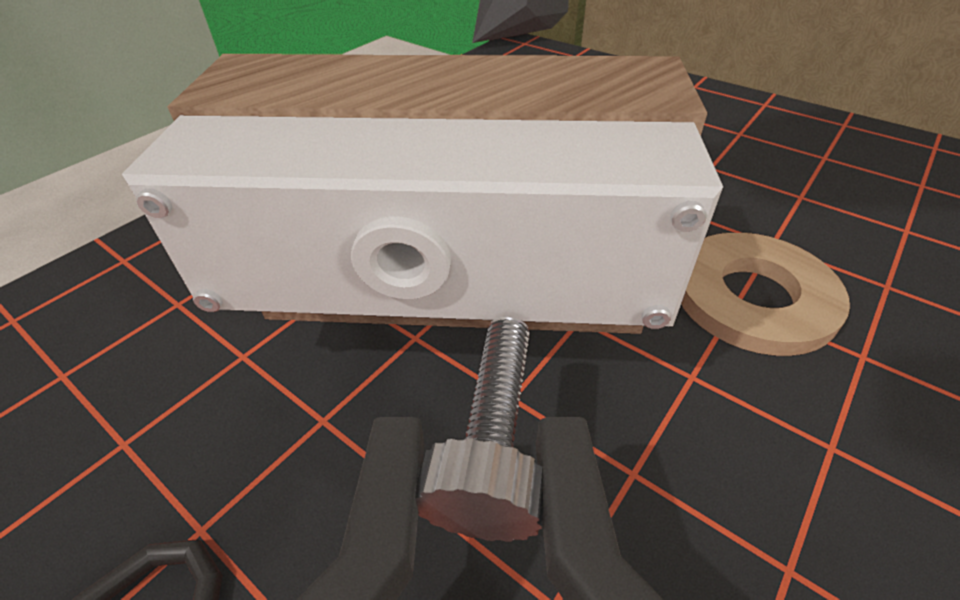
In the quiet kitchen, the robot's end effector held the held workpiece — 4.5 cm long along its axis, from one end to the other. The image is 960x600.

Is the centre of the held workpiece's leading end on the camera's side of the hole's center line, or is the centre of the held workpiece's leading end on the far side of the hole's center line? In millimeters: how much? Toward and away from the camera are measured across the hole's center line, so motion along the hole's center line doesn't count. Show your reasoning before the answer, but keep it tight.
Tip at (509, 329), hole at (399, 265)
Gap along the axis ≈ 0.7 mm
Pushed straight in, it lands at (509, 326)
Its miss has a component of 45.4 px away from the camera
Scale that way ≈ 3.06 px/mm
Offset = 45.4 / 3.06 = 14.8 mm
Final answer: far side, 14.8 mm
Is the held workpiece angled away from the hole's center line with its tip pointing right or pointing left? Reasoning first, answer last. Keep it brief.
Tip at (509, 329)
30 mm back along its center line: (488, 443)
If it were straight, that would be at (504, 442)
The difference has a component of 14.2 px left
At about 4.98 px/mm, that's 14.2 / 4.98 = 2.9 mm
Its back end leans asin(2.9 / 30) = 6° that way, so its tip points right
Final answer: right
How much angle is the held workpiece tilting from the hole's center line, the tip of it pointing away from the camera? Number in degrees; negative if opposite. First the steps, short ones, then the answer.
Tip at (509, 329)
30 mm back along its center line: (488, 443)
If it were straight, that would be at (504, 442)
The difference has a component of 4.5 px away from the camera
At about 2.58 px/mm, that's 4.5 / 2.58 = 1.7 mm
Its back end leans asin(1.7 / 30) = 3° that way, so its tip points towards the camera
Final answer: -3
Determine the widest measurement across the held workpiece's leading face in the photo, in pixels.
40 px
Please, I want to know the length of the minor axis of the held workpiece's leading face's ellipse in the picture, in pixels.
25 px
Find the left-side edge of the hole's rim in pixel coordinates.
(375, 262)
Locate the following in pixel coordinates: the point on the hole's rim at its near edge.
(400, 247)
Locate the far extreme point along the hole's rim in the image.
(399, 282)
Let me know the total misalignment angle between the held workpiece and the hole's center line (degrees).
6 degrees
